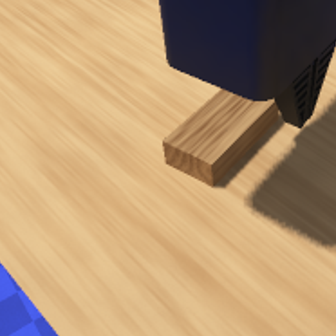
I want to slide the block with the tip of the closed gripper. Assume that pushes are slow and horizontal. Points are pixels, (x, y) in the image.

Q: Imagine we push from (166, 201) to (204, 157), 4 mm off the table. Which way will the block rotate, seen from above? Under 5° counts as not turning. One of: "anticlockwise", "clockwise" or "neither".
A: neither
